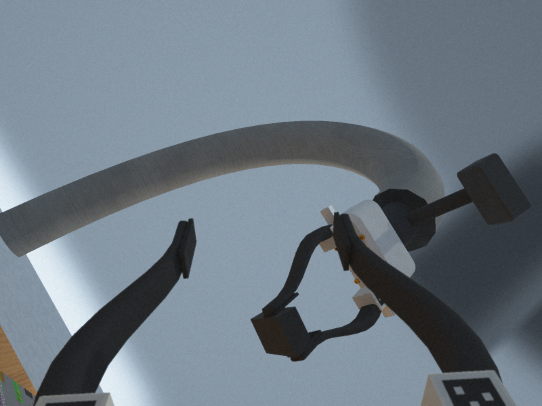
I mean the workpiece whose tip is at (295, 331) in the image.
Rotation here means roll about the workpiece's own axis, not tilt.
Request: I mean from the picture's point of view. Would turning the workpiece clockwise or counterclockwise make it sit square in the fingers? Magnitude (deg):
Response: 6 deg counterclockwise

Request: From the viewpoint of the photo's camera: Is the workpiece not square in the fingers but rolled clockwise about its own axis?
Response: yes

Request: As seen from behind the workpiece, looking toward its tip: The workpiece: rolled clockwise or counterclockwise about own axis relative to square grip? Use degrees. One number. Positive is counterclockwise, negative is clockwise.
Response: +6

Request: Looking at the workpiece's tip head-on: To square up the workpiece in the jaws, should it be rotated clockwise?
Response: no
